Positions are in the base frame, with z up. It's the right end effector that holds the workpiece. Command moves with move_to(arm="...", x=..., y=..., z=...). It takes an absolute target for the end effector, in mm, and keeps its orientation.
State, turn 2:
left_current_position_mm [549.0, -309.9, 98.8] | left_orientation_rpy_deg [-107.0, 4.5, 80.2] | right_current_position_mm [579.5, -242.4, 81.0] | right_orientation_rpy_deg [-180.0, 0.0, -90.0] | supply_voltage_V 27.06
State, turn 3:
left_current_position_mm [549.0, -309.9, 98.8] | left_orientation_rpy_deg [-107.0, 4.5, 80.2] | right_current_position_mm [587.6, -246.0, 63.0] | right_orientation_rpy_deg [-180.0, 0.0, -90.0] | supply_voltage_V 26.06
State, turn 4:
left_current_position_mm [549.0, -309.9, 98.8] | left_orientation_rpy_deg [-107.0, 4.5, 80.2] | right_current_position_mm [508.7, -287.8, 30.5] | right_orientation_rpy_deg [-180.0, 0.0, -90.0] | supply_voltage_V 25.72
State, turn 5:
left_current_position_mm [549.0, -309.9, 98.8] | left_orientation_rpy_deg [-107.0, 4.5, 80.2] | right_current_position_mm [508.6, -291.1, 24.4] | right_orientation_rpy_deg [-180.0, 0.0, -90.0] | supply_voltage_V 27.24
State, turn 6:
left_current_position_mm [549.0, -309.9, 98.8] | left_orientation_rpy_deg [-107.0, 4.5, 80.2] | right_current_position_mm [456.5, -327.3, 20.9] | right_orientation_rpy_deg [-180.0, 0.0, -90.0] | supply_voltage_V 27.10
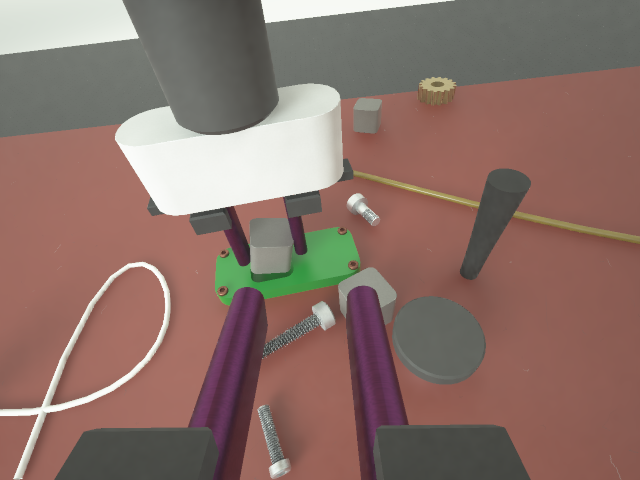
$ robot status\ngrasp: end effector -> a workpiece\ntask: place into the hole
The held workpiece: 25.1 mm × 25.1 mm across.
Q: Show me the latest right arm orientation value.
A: [-180.0, 0.0, -90.0]
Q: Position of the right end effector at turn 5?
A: [508.6, -291.1, 24.4]
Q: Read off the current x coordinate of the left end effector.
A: 549.0 mm
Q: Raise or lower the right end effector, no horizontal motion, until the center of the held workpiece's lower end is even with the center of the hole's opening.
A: move_to(arm="right", x=456.5, y=-327.3, z=16.3)
